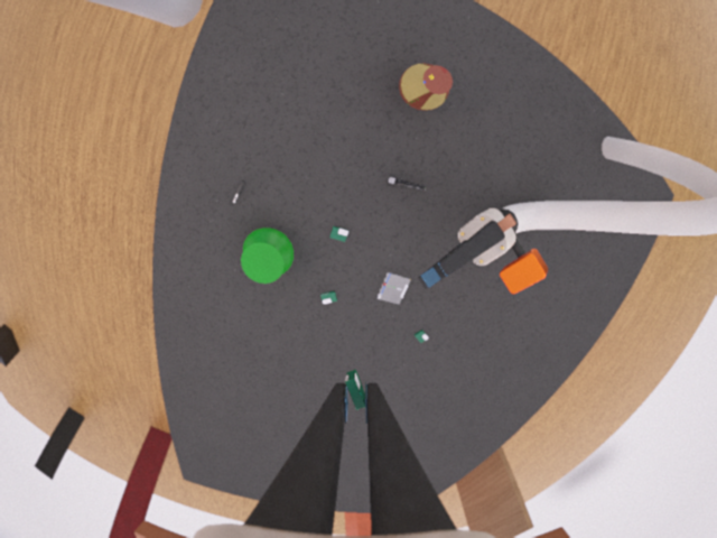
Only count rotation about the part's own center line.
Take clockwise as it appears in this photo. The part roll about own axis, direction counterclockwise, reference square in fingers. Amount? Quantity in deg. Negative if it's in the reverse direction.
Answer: 20
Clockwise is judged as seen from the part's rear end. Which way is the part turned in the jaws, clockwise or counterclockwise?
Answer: counterclockwise
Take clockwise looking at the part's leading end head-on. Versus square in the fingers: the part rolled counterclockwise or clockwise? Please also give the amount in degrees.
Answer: clockwise, 20°
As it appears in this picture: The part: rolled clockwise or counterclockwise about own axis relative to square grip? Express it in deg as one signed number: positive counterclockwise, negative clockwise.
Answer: 20
